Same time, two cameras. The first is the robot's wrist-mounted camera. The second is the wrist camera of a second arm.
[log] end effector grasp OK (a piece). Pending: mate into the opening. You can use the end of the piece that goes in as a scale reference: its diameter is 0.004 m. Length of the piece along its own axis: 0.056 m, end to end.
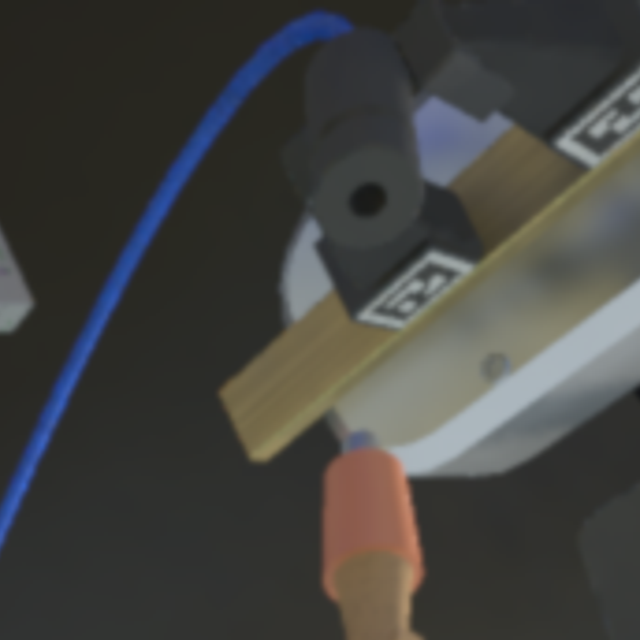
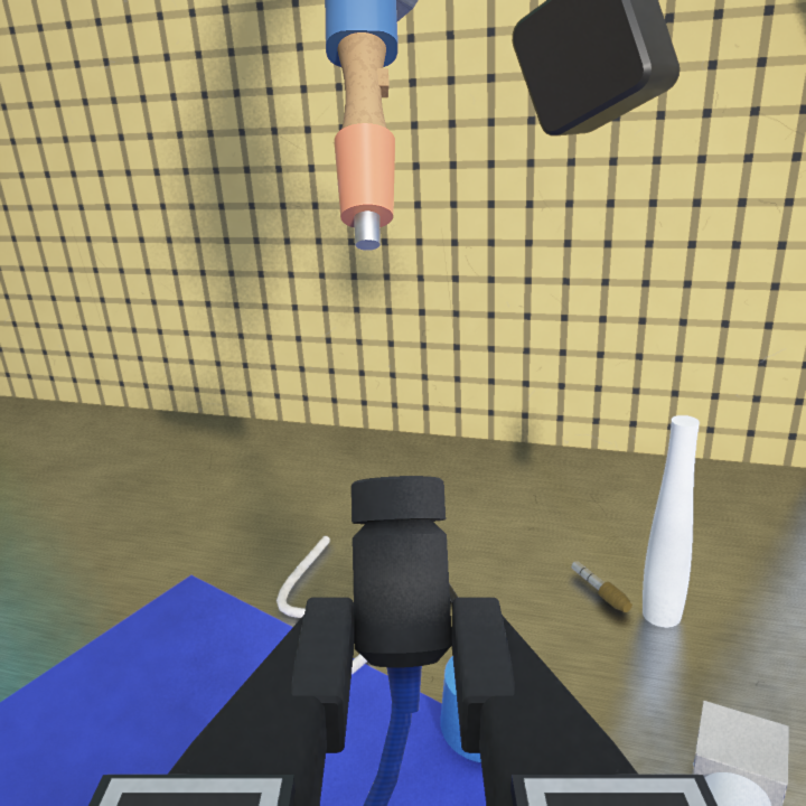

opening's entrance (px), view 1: (367, 200)
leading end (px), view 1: (361, 443)
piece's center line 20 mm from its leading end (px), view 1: (374, 597)
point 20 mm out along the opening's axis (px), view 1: (379, 321)
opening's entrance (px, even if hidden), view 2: (397, 481)
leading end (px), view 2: (367, 245)
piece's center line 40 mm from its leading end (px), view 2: (361, 18)
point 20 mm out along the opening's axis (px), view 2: (392, 343)
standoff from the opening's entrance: 36.1 mm
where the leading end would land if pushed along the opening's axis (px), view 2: (375, 482)
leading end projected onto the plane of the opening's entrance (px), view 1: (342, 214)
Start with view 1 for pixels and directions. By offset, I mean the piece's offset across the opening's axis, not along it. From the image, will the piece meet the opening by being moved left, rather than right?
No
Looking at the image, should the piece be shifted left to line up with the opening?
No
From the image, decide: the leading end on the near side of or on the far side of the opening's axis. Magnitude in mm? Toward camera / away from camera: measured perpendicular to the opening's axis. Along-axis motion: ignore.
far side, 1.1 mm
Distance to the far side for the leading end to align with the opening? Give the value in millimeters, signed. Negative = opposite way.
-1.1
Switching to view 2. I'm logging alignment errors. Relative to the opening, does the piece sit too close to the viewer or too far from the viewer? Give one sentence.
It sits too far from the viewer.
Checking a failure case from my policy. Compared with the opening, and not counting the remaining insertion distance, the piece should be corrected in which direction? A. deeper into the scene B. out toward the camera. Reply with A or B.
B
